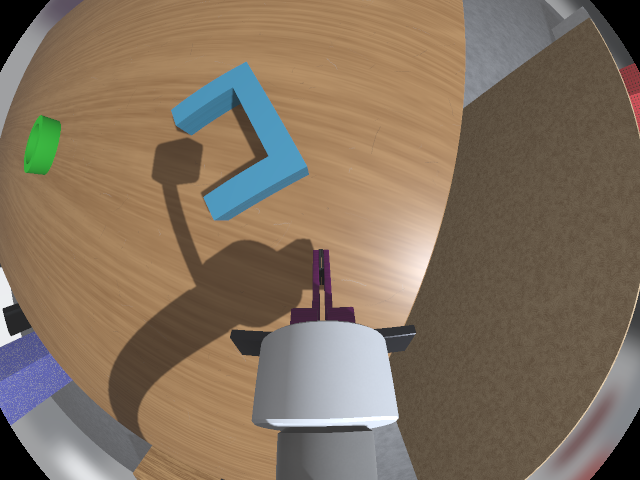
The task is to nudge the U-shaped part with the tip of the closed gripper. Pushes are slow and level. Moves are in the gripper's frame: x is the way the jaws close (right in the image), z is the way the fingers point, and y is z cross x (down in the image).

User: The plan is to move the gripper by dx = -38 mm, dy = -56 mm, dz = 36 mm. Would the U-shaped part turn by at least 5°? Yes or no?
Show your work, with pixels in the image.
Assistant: The push goes from [321, 257] to [268, 171].
In the image, it goes mostly up.
The center of mass is at [243, 131].
The push's line passes through the center of mass.
Pushing up, through the center of mass, slides it with almost no turn.
Answer: No

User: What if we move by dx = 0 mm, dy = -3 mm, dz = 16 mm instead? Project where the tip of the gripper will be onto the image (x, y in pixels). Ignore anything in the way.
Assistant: [320, 240]

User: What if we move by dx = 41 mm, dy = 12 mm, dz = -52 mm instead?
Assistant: [385, 322]
